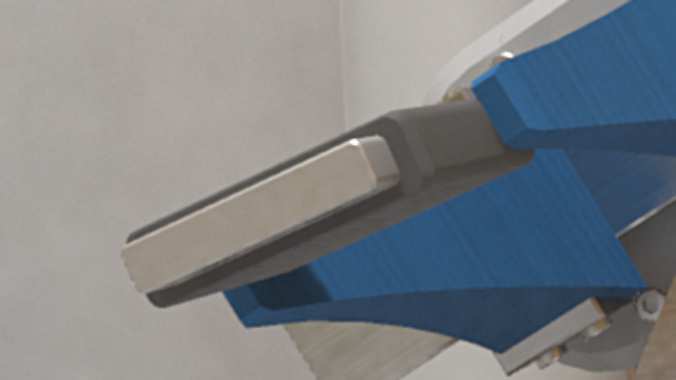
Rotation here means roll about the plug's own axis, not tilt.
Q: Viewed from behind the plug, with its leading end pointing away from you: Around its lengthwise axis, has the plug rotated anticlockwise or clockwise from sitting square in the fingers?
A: anticlockwise
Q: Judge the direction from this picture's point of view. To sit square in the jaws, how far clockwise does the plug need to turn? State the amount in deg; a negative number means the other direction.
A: -9
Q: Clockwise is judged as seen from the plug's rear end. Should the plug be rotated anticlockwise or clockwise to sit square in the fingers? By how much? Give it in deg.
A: clockwise, 9 deg
